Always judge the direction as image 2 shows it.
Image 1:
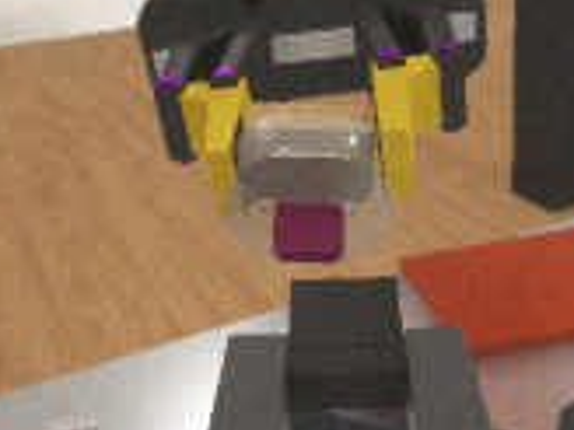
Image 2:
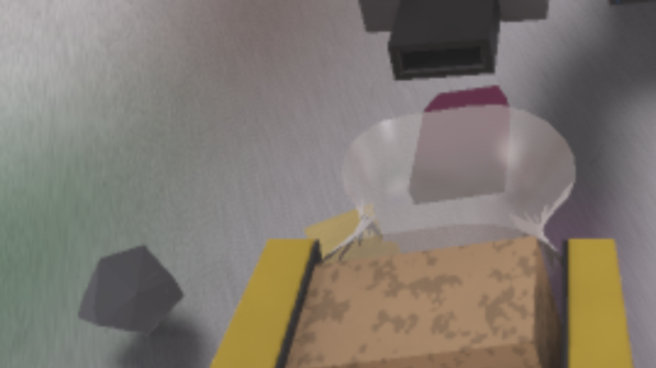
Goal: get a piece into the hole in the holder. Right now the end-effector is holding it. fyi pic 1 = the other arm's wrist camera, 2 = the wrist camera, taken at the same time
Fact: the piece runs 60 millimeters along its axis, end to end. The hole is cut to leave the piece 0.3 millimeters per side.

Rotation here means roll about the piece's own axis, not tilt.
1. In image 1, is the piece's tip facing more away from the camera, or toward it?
toward

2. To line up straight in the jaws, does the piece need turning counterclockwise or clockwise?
clockwise
